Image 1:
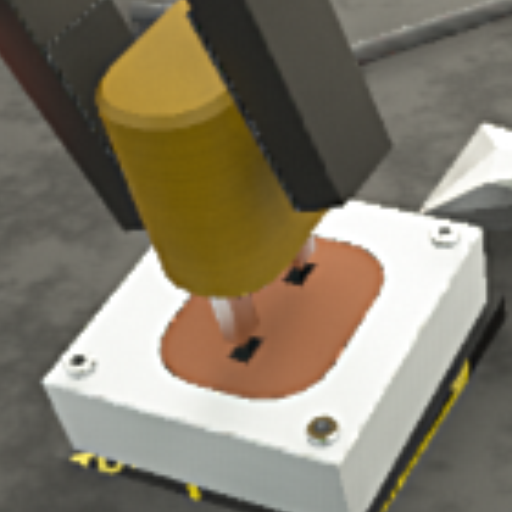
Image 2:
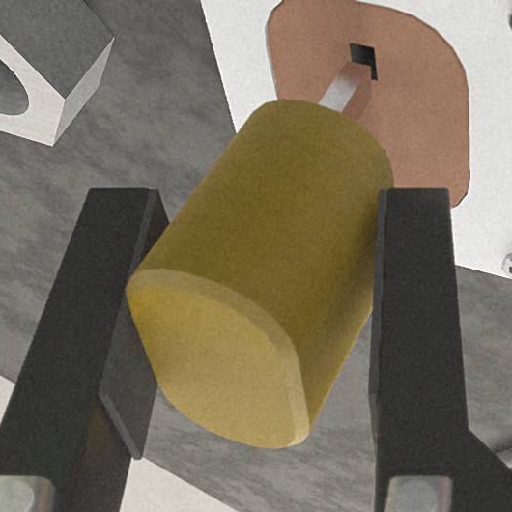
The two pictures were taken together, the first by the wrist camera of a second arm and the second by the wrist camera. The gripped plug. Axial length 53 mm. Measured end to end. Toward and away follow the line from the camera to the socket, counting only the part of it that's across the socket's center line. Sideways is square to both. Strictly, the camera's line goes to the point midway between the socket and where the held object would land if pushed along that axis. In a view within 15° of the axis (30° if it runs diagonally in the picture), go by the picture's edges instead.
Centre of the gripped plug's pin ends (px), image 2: (364, 129)
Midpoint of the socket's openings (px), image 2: (369, 114)
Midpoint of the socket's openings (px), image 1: (273, 309)
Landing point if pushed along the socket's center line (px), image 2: (370, 119)
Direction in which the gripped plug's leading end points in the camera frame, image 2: [0.33, -0.72, 0.61]
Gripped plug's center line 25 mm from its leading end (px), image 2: (303, 230)
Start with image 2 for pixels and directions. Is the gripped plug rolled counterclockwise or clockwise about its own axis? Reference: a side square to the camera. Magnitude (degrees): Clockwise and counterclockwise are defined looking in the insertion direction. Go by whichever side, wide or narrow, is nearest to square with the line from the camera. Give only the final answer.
26 degrees counterclockwise
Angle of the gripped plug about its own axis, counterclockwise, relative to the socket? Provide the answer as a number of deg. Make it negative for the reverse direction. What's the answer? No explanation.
-2
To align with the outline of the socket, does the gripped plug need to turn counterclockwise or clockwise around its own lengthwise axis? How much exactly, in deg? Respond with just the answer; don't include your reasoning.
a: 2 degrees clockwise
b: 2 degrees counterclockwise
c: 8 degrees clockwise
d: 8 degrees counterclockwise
b
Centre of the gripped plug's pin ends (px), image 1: (272, 295)
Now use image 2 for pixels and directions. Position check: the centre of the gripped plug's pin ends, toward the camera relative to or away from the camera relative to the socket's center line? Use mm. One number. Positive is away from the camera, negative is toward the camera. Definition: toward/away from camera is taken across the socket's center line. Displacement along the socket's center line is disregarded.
0.9
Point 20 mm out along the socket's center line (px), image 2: (320, 193)
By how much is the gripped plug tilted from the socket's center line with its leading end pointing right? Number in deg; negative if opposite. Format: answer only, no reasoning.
-1
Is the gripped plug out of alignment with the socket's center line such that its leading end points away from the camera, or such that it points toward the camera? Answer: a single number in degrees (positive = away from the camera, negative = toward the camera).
2
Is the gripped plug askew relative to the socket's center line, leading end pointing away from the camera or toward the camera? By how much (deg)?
2 degrees away
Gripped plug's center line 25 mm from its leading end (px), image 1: (240, 190)
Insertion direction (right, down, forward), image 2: [0.35, -0.73, 0.59]
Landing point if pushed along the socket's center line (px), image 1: (275, 306)
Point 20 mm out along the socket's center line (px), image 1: (252, 228)
